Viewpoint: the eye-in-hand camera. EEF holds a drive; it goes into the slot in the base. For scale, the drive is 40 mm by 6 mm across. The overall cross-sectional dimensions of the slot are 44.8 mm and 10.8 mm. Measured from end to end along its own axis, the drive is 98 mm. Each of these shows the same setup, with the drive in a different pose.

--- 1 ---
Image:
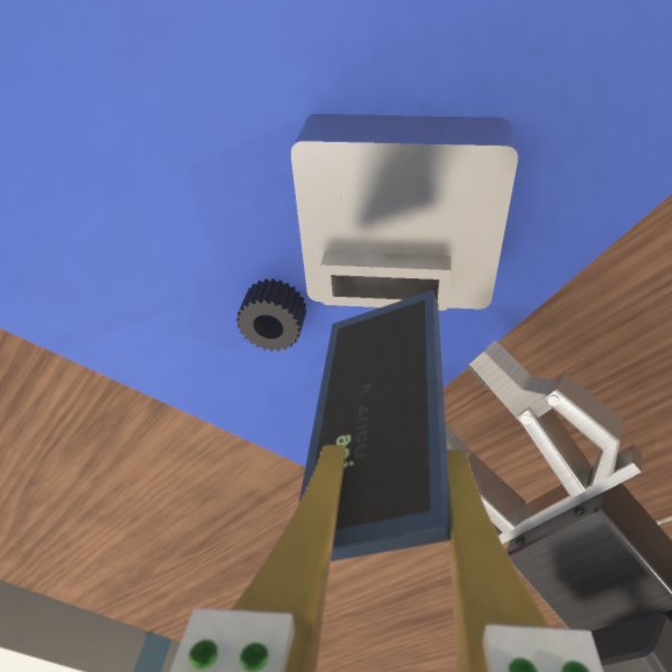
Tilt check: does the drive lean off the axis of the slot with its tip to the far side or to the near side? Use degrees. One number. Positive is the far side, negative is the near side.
2.9
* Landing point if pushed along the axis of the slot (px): (389, 272)

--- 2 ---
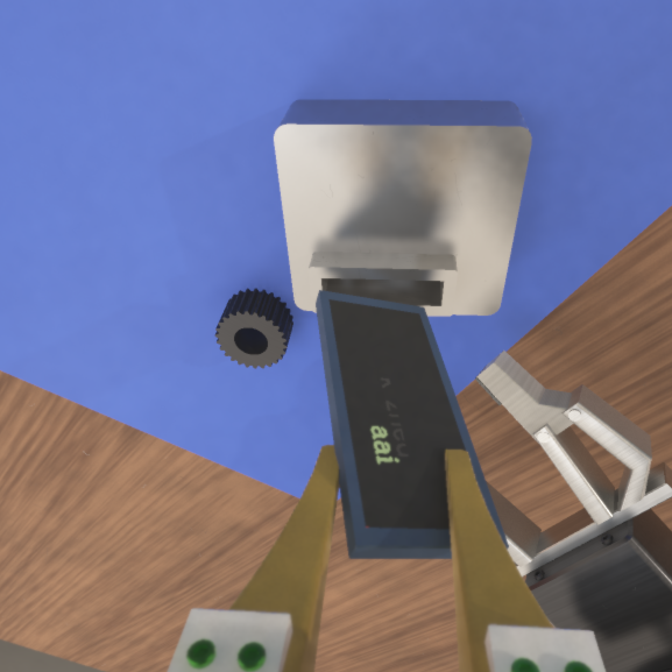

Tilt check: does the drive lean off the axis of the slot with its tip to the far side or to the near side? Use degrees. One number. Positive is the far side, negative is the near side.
-2.9
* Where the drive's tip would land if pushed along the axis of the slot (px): (371, 295)

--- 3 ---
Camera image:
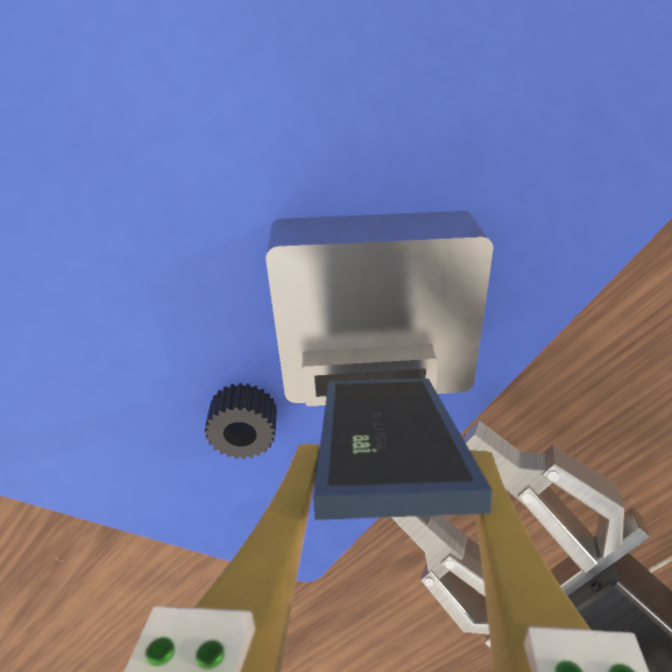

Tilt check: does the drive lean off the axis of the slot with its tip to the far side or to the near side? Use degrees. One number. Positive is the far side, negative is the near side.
21.1
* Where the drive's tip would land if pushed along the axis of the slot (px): (378, 383)

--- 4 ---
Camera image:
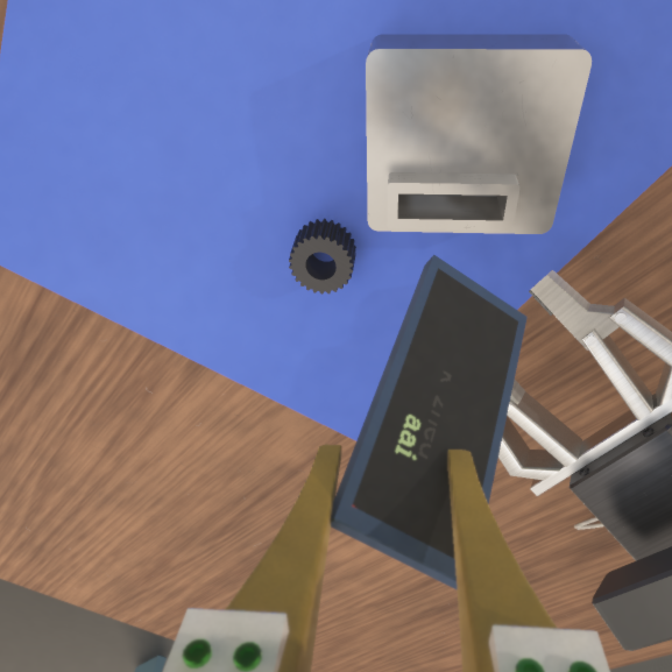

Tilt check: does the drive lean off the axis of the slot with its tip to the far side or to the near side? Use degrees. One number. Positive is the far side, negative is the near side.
-7.4
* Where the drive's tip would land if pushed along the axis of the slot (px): (465, 218)

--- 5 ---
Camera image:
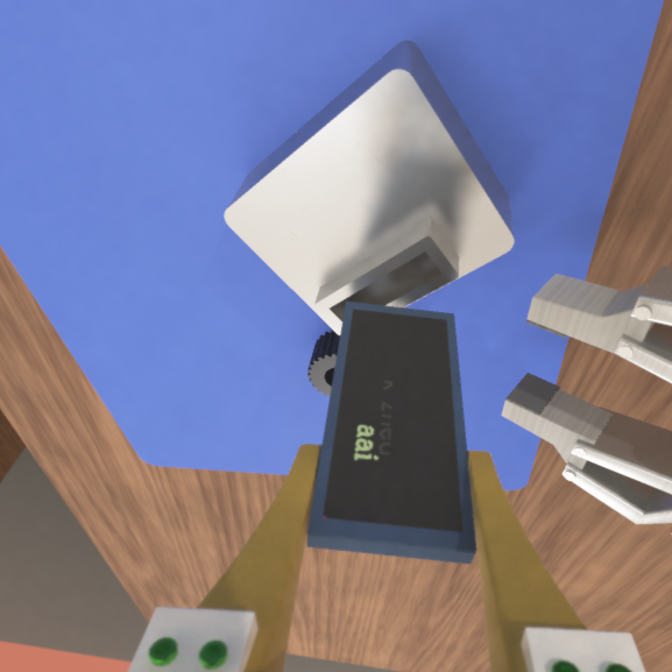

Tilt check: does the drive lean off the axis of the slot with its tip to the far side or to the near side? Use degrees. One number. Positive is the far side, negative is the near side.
4.7
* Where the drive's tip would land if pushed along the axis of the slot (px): (400, 306)
